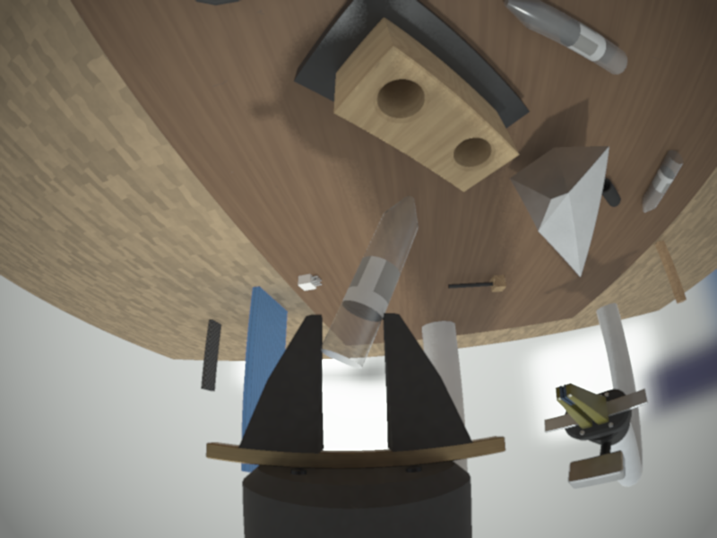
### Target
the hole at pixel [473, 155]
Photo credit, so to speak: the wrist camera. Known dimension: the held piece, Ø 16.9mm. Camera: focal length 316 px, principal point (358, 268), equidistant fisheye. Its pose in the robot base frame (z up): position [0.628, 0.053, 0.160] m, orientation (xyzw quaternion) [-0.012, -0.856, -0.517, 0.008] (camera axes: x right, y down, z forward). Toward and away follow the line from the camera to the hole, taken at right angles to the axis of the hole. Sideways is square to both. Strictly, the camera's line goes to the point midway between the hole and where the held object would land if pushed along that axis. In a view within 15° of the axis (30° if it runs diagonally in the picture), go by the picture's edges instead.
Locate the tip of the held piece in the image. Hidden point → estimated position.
(410, 198)
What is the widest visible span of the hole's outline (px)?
39 px
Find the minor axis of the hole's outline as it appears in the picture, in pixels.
28 px
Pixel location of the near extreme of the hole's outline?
(471, 140)
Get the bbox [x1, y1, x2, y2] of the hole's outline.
[454, 139, 492, 169]
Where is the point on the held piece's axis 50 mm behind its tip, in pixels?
(371, 288)
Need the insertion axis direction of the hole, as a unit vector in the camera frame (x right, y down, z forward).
[-0.03, -0.88, 0.47]
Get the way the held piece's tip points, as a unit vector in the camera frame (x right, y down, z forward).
[0.38, -0.82, 0.42]
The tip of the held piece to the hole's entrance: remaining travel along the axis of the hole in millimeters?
10.5 mm
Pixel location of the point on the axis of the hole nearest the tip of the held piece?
(479, 170)
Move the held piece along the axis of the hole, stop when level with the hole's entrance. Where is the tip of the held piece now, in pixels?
(407, 182)
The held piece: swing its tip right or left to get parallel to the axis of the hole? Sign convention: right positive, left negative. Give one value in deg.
-22
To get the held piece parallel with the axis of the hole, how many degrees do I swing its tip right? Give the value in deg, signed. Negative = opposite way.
-22
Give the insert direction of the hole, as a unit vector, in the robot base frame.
[0.00, 0.00, -1.00]
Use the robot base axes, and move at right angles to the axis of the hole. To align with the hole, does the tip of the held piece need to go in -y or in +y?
-y
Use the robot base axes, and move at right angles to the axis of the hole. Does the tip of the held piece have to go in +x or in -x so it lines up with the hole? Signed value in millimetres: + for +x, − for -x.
-29.4
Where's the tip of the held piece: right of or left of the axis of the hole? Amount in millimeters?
left, 34.7 mm
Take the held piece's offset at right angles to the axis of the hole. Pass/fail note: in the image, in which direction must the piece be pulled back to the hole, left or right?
Right
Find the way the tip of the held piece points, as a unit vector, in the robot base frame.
[-0.41, 0.00, -0.91]
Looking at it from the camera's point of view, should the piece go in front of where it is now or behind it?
front
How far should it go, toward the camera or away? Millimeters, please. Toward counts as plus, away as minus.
+8.2 mm
